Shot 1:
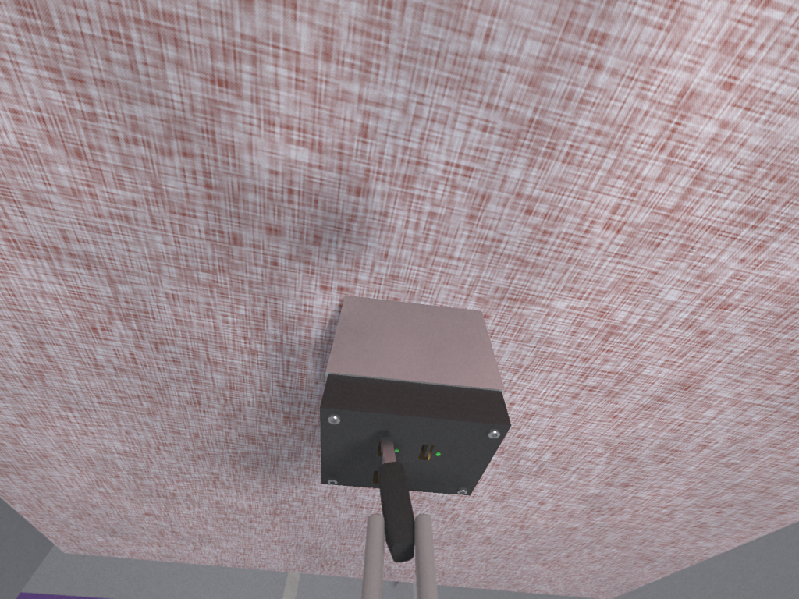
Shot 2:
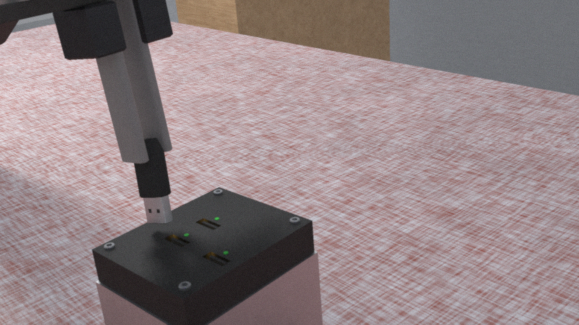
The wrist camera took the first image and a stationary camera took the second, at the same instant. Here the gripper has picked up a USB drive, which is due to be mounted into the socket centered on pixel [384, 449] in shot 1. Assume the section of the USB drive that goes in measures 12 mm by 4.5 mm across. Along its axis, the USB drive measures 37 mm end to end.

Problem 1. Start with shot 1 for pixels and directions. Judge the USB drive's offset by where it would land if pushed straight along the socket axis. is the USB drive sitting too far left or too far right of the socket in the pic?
too far right
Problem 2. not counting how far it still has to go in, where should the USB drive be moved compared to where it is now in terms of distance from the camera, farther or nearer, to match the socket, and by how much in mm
farther, 11 mm
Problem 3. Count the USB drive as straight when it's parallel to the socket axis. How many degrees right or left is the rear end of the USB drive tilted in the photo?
10° right.
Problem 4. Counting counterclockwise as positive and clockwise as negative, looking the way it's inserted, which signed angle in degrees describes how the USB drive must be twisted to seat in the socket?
-8°
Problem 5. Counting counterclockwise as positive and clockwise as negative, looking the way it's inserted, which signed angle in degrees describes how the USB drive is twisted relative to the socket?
8°
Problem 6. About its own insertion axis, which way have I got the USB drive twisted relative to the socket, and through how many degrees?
Counterclockwise, through 8 degrees.
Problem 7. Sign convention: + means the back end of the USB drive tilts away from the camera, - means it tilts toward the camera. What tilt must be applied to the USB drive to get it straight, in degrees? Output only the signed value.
+13
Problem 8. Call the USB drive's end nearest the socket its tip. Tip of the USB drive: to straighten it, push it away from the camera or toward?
Toward
